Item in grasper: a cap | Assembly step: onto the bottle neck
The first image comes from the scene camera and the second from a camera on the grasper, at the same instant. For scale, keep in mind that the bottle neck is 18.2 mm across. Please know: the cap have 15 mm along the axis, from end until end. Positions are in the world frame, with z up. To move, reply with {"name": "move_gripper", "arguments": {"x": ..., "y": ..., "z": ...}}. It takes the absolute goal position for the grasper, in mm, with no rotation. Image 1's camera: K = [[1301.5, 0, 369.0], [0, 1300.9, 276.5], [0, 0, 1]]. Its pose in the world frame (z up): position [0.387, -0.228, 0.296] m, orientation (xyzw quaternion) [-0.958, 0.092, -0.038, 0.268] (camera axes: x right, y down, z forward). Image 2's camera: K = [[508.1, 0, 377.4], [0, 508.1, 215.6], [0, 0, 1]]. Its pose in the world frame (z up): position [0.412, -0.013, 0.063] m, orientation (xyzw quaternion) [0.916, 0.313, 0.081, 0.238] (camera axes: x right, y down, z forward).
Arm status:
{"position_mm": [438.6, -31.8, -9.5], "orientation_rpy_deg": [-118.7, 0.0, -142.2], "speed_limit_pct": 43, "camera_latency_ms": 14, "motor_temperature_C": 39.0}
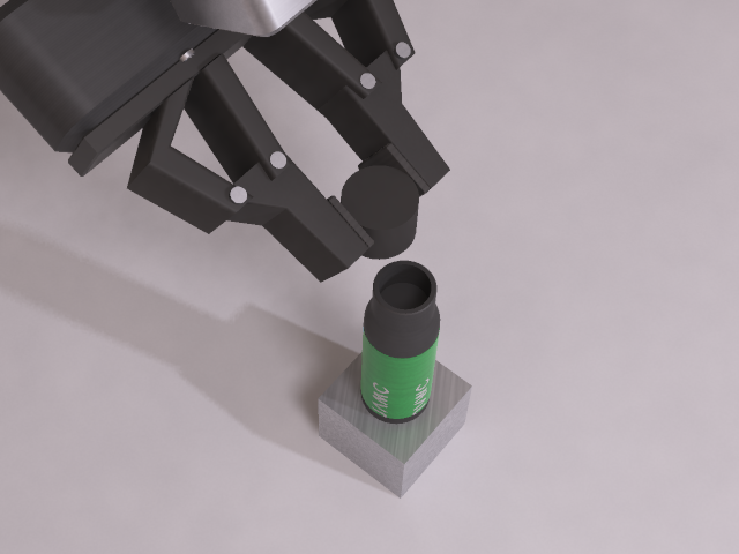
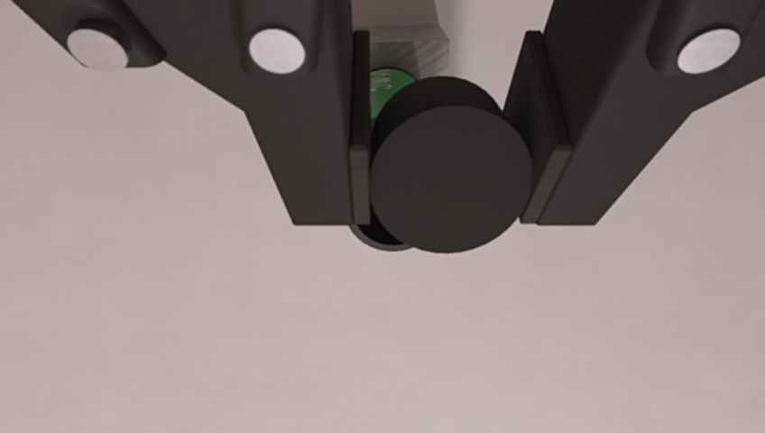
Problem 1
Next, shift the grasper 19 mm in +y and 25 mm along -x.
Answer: {"name": "move_gripper", "arguments": {"x": 413.6, "y": -12.8, "z": -9.5}}
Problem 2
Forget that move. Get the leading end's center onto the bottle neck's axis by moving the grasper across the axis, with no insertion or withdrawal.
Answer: {"name": "move_gripper", "arguments": {"x": 443.0, "y": -48.5, "z": -9.5}}
